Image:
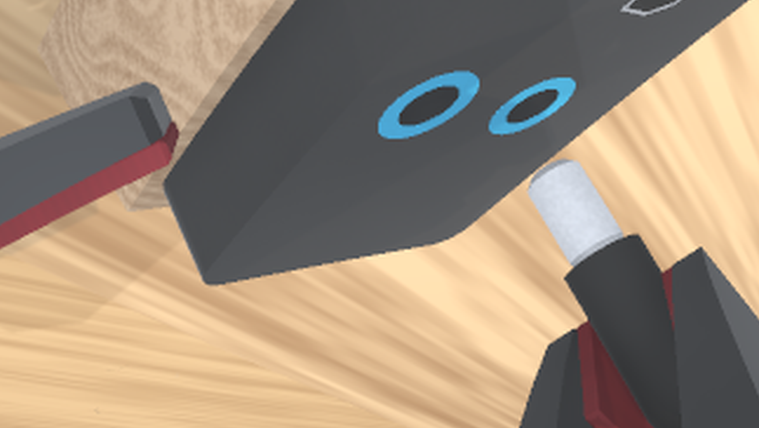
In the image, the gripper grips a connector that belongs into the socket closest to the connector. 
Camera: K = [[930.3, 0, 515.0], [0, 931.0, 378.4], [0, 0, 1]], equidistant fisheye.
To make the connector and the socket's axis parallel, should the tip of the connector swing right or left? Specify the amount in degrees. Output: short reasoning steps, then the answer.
Tip at [549, 171]
30 mm back along its center line: [664, 361]
If it were straight, that would be at [658, 364]
The difference has a component of 6.9 px right
At about 7.64 px/mm, that's 6.9 / 7.64 = 0.9 mm
Its tail end leans asin(0.9 / 30) = 2° that way, so its tip points left
Answer: right, 2°
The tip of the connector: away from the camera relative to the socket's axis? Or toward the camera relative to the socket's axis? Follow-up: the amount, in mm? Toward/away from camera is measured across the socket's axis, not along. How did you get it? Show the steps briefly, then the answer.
Tip at [549, 171], socket at [532, 106]
Gap along the axis ≈ 10.1 mm
Pushed straight in, it lands at [514, 111]
Its miss has a component of 4.9 px toward the camera
Scale that way ≈ 2.49 px/mm
Offset = 4.9 / 2.49 = 2.0 mm
Answer: toward, 2.0 mm
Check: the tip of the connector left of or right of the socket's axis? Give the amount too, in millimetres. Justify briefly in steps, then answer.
Tip at [549, 171], socket at [532, 106]
Gap along the axis ≈ 10.1 mm
Pushed straight in, it lands at [514, 111]
Its miss has a component of 18.1 px left
Scale that way ≈ 7.17 px/mm
Offset = 18.1 / 7.17 = 2.5 mm
Answer: left, 2.5 mm
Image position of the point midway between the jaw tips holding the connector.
[659, 334]
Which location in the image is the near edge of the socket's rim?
[527, 97]
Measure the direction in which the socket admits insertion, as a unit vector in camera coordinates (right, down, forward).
[-0.47, -0.88, 0.11]
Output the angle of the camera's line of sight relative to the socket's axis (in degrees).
70°
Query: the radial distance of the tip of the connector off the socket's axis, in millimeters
3.2 mm
